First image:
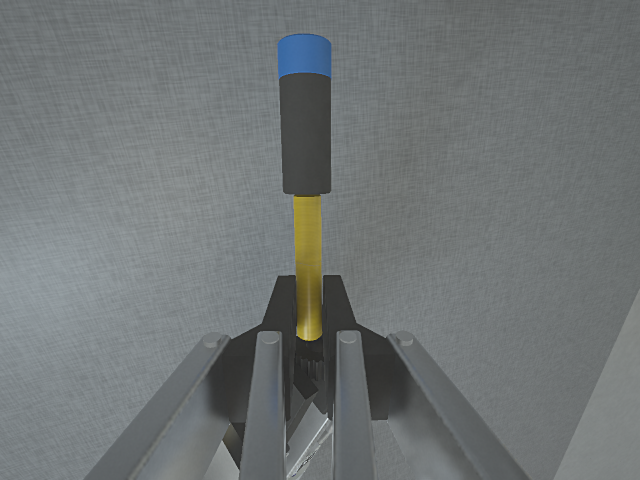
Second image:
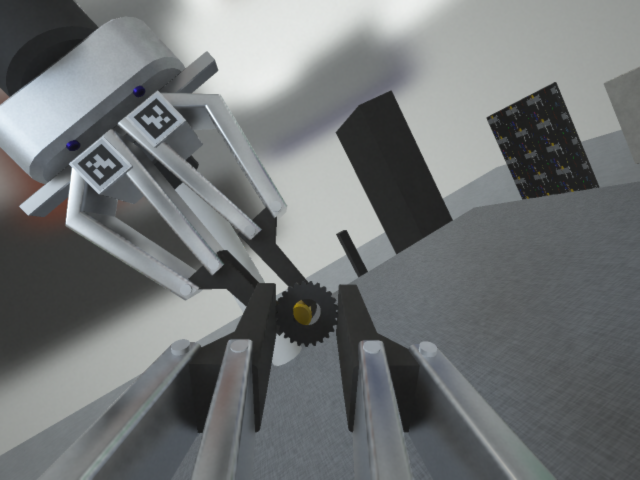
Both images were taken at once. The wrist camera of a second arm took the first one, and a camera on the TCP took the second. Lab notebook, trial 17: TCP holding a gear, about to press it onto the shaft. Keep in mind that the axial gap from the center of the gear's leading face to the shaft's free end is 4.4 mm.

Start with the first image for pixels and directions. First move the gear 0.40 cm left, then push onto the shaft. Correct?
Yes. It's already straight, so go ahead.
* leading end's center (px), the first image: (319, 344)
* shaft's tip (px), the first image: (309, 335)
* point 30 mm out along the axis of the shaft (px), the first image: (310, 398)
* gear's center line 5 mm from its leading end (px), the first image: (319, 355)
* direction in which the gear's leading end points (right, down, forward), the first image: [0.01, -0.97, -0.24]
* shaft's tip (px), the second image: (299, 316)
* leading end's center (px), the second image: (306, 311)
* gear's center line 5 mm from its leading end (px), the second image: (306, 312)
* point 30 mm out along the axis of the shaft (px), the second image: (297, 325)
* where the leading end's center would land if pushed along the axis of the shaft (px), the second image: (306, 310)
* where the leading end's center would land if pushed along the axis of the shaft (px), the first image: (319, 334)
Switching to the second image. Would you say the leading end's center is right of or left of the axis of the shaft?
right
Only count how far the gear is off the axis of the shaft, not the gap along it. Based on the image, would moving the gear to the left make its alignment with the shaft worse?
No
